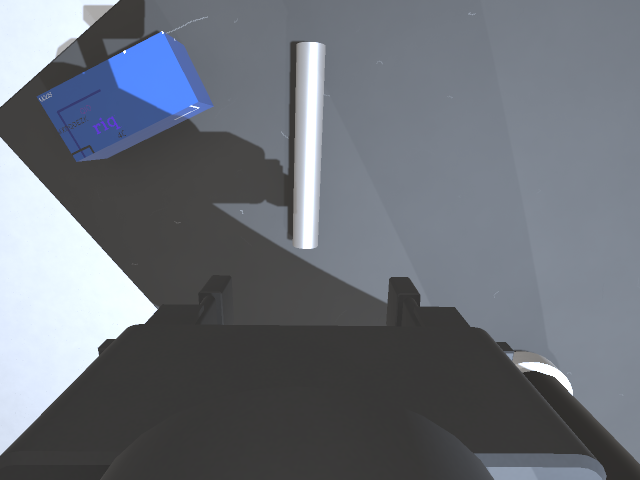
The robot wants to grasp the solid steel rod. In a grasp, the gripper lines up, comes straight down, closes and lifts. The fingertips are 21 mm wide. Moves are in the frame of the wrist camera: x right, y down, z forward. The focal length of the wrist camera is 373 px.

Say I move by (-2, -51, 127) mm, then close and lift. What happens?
It slips out of the fingers as they lift.

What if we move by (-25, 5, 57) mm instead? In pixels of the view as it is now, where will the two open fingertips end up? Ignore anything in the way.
(213, 293) and (328, 294)

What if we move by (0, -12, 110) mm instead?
(267, 259) and (360, 260)

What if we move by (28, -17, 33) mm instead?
(299, 259) and (427, 260)

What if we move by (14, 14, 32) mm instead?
(272, 316) and (402, 317)

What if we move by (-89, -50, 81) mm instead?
(127, 205) and (231, 206)

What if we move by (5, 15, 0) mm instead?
(244, 334) and (398, 335)

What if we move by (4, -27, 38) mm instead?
(255, 239) and (381, 240)
